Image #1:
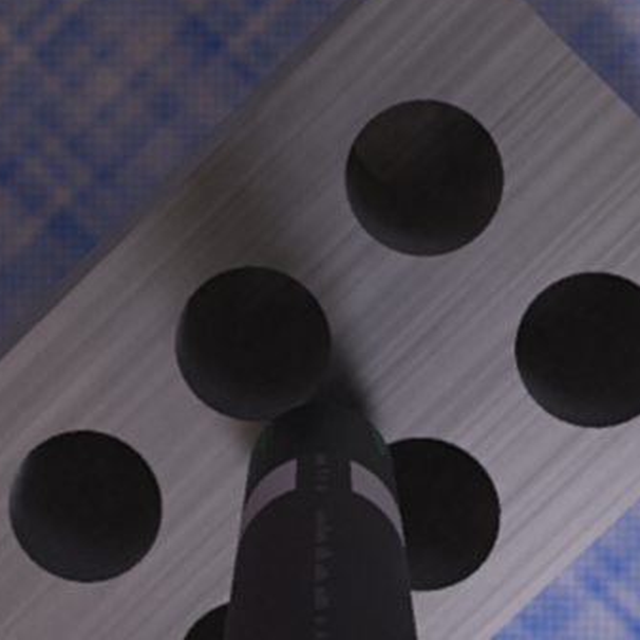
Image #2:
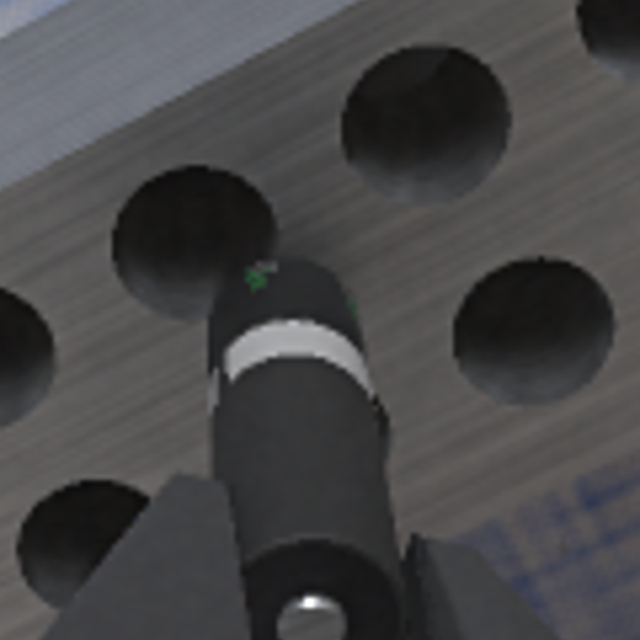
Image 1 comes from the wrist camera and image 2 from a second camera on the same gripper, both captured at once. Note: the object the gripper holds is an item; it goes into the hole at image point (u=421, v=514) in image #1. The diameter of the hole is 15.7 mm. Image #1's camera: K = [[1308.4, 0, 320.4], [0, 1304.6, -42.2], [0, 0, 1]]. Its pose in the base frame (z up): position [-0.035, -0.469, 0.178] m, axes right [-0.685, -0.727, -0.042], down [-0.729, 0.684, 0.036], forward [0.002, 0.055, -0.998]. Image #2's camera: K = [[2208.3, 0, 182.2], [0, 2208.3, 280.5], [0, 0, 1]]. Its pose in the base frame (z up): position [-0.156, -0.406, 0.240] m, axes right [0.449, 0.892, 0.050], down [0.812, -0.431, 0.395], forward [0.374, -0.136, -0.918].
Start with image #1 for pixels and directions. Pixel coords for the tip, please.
(320, 473)
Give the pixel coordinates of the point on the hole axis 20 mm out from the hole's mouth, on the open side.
(430, 623)
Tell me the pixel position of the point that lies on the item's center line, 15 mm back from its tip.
(320, 541)
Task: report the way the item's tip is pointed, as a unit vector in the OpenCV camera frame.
[0.00, 0.00, 1.00]
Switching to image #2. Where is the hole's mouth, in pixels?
(195, 244)
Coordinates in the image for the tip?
(283, 325)
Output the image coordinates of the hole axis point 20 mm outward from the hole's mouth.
(209, 334)
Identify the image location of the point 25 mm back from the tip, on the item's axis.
(296, 455)
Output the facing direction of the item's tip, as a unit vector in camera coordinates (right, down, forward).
[0.00, -0.42, 0.91]
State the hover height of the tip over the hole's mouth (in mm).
2 mm
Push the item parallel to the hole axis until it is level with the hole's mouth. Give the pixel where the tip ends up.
(281, 316)
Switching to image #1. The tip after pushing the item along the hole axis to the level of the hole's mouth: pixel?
(321, 464)
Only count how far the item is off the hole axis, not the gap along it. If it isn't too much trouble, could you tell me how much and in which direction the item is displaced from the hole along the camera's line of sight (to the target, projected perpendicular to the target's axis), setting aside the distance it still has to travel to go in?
5 mm toward the camera
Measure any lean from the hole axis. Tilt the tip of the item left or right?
Right
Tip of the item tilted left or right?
Left
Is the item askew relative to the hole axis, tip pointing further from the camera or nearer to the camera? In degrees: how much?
further, 2.1°
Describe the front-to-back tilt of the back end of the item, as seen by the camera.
Leaning toward the camera
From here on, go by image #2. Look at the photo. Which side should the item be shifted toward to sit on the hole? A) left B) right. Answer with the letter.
A
